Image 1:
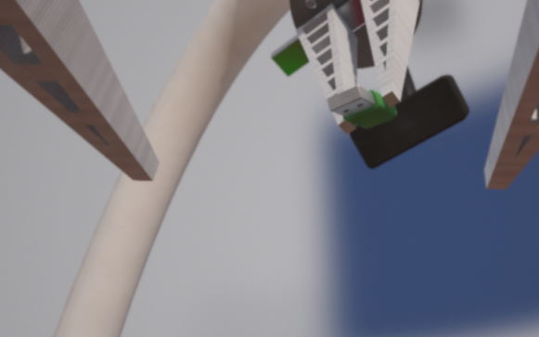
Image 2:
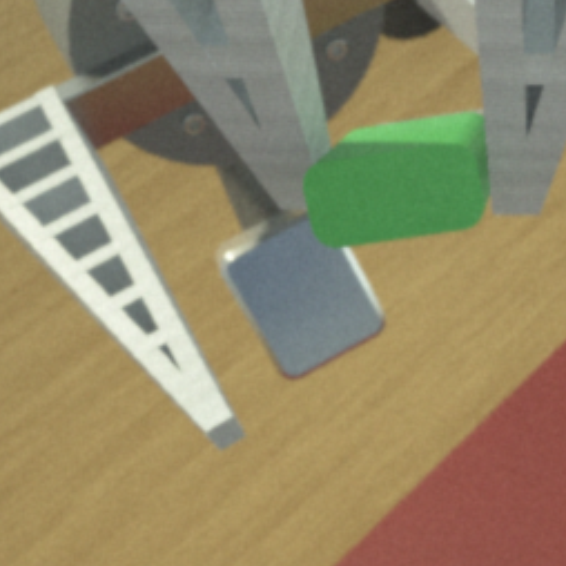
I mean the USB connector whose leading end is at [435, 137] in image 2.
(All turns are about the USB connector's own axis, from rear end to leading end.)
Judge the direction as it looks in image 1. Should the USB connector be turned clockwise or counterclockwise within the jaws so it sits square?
Counterclockwise
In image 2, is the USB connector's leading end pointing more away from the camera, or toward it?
Away
